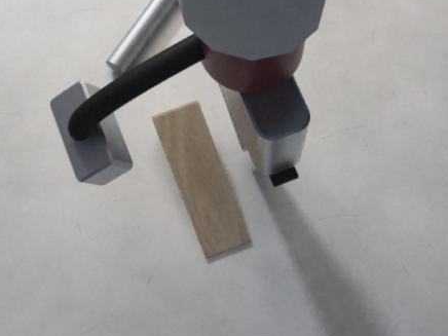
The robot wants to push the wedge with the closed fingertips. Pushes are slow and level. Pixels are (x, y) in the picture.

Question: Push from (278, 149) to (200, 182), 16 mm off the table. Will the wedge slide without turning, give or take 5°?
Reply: No.
